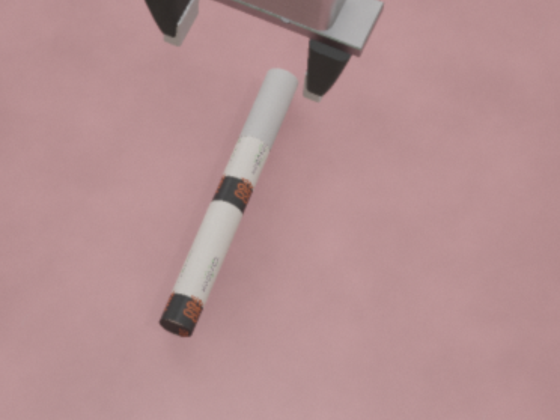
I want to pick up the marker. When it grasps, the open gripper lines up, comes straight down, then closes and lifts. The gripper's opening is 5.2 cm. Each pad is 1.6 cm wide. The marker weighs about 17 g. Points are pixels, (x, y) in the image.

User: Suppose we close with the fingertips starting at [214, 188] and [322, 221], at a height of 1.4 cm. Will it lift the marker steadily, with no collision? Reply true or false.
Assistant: false
